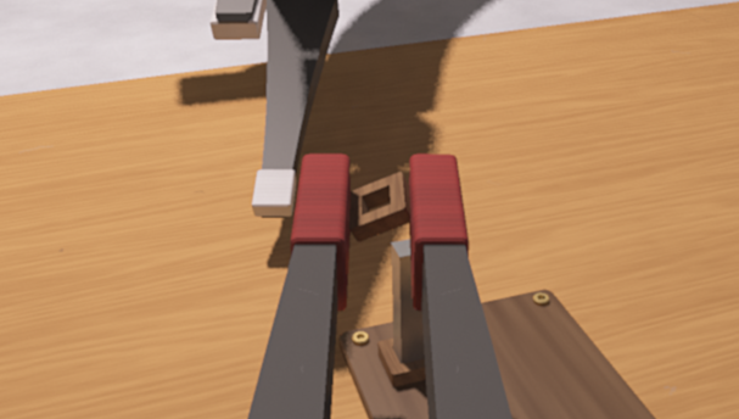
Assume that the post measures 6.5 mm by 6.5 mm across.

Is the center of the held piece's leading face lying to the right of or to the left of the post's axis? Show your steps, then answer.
Lower end at (384, 213), post at (408, 247)
Gap along the axis ≈ 15.3 mm
Pushed straight on, it lands at (385, 270)
Its miss has a component of 22.9 px to the left
Scale that way ≈ 4.2 px/mm
Offset = 22.9 / 4.2 = 5.5 mm
=> left
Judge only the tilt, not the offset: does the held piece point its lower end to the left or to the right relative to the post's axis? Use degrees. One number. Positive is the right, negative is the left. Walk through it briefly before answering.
Lower end at (384, 213)
10 mm back along its center line: (364, 181)
If it were straight, that would be at (383, 174)
The difference has a component of 18.4 px to the left
At about 4.57 px/mm, that's 18.4 / 4.57 = 4.0 mm
Its top leans asin(4.0 / 10) = 24° that way, so its lower end points to the right
=> +24
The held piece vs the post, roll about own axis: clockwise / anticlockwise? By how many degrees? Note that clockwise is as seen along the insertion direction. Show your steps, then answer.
Across its lower end, its midline runs from (357, 224) to (411, 203)
Matched to the post, that would run from (358, 229) to (409, 198)
So it's rolled about 17° clockwise
=> 17° clockwise
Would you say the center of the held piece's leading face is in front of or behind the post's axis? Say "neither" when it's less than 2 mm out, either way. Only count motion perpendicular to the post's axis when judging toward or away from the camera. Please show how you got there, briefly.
Lower end at (384, 213), post at (408, 247)
Gap along the axis ≈ 15.3 mm
Pushed straight on, it lands at (385, 270)
Its miss has a component of 22.4 px toward the viewer
Scale that way ≈ 2.39 px/mm
Offset = 22.4 / 2.39 = 9.4 mm
=> in front
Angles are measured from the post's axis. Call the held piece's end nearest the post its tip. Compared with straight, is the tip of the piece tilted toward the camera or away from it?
The tip is tilted 8° away from the camera.
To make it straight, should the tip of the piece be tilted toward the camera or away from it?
The tip should be tilted 8° toward the camera.
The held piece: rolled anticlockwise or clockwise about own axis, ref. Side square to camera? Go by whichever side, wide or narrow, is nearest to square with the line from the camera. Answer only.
clockwise
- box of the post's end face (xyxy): [391, 237, 425, 256]
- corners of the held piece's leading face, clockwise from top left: (357, 206), (409, 185), (413, 222), (357, 243)
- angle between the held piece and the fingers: 87°
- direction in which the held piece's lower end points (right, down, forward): [0.43, 0.73, 0.53]
